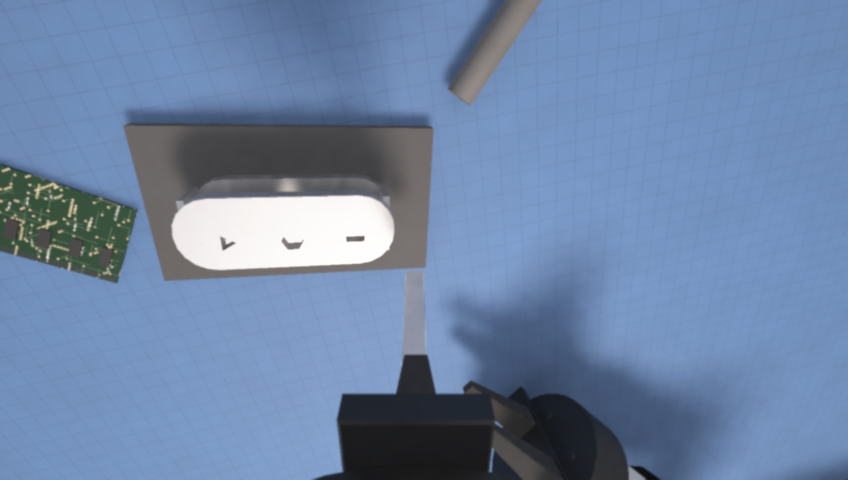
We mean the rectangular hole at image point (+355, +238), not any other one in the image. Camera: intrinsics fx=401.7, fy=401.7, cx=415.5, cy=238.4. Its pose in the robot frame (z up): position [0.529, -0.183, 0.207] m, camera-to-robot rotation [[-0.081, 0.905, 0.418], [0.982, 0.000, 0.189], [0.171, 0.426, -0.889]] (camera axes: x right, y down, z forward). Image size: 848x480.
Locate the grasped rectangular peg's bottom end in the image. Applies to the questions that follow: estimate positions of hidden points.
[414, 272]

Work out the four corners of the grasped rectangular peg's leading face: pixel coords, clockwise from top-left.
[407, 270], [422, 270], [422, 274], [407, 274]

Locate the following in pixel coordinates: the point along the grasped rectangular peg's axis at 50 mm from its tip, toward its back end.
[414, 335]

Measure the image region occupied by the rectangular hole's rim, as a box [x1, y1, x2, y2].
[345, 234, 365, 242]

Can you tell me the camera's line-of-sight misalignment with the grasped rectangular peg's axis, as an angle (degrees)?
29 degrees

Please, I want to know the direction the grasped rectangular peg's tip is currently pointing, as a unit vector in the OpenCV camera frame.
[0.00, -0.42, 0.91]

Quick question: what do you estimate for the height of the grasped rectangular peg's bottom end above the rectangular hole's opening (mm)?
5 mm

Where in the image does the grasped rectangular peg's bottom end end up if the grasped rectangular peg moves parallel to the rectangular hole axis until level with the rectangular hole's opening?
[413, 268]

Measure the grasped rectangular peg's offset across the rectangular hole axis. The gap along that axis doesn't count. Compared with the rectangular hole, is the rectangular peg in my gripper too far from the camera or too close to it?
It's too far from the camera.

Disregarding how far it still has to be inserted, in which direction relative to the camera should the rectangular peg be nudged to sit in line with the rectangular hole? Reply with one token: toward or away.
toward

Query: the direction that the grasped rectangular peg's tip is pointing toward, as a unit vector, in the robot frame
[0.00, 0.17, -0.99]

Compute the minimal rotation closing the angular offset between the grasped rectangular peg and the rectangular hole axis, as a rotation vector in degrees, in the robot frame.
[-10, 0, 0]

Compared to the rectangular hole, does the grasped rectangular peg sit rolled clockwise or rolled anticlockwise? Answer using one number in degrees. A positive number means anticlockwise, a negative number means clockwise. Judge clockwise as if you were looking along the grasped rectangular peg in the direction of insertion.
2

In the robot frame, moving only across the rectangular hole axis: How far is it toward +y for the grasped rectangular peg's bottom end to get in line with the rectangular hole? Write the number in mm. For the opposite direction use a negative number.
-30

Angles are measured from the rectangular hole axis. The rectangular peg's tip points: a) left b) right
b

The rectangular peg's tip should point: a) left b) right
a

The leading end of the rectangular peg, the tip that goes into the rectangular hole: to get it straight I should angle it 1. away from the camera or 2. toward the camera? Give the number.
2

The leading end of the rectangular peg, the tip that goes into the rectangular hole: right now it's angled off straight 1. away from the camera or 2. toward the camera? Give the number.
1
